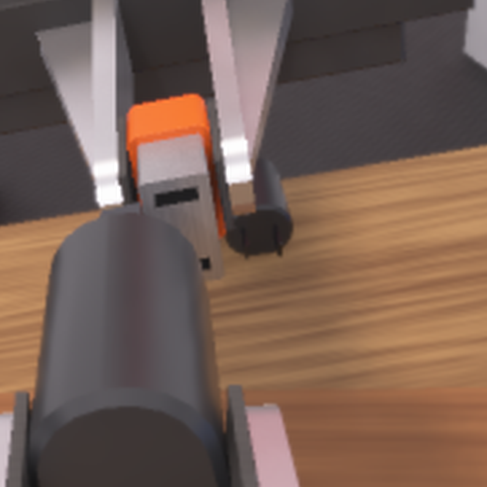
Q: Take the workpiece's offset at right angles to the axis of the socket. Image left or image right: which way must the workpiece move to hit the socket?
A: Image right
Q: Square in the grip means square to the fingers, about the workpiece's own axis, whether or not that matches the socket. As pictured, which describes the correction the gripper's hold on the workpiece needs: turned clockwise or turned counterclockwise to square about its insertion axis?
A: It needs to be turned clockwise.
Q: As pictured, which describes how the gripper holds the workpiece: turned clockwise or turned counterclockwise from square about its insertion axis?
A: It's held turned counterclockwise from square.
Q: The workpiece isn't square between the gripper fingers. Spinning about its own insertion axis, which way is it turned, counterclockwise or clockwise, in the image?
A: counterclockwise
